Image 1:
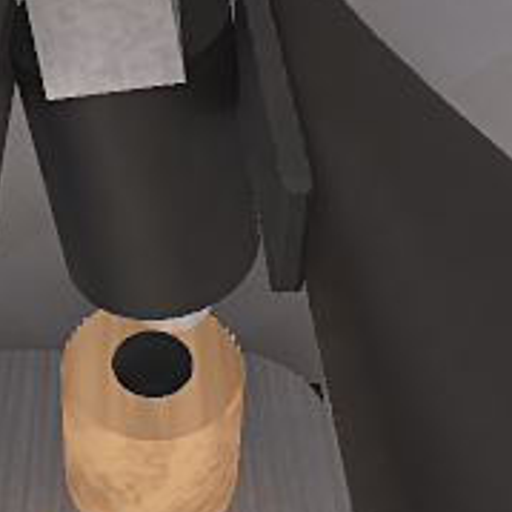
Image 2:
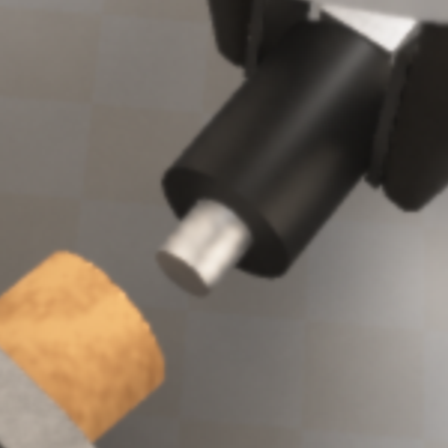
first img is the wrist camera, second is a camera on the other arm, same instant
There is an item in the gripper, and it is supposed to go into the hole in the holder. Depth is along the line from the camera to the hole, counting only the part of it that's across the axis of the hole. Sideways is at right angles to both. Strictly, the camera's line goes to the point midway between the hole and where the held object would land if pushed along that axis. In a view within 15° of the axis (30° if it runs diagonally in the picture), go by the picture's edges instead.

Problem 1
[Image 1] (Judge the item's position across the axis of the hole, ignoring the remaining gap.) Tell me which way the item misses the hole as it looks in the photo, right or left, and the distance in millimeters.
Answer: Right, 1.8 millimeters
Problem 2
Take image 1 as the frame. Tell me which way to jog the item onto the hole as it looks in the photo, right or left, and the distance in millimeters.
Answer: Left, 1.8 millimeters
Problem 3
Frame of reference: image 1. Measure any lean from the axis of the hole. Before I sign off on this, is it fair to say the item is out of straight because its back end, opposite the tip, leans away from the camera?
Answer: No
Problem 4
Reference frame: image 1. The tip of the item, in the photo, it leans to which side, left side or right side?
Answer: right
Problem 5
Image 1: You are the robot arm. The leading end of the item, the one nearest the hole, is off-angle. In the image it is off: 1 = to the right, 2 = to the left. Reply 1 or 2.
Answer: 1
